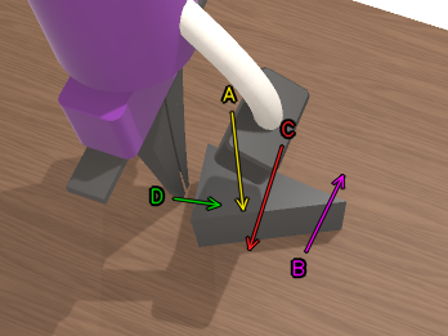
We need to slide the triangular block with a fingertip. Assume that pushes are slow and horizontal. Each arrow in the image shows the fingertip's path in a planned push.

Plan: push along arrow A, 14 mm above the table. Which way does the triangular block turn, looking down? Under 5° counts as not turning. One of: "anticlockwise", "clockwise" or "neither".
anticlockwise
